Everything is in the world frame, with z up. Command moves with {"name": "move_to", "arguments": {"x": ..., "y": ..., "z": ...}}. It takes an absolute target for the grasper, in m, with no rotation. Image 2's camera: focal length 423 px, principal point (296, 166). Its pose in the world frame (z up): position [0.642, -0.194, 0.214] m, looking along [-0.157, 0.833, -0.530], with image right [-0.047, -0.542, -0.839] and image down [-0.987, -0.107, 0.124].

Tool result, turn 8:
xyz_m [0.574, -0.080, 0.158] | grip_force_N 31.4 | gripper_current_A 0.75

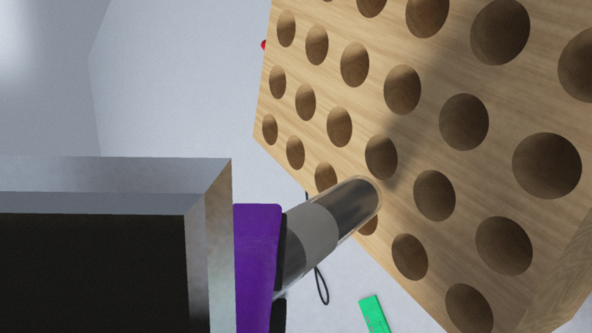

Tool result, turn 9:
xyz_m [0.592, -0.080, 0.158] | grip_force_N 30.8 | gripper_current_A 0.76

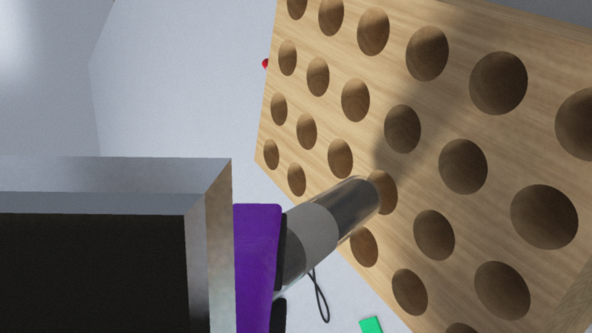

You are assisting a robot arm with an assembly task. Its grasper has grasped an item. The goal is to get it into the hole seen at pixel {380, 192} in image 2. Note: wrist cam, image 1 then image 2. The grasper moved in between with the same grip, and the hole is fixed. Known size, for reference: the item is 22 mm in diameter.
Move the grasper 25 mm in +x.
{"name": "move_to", "arguments": {"x": 0.617, "y": -0.080, "z": 0.158}}

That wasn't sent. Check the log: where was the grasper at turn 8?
[0.574, -0.080, 0.158]
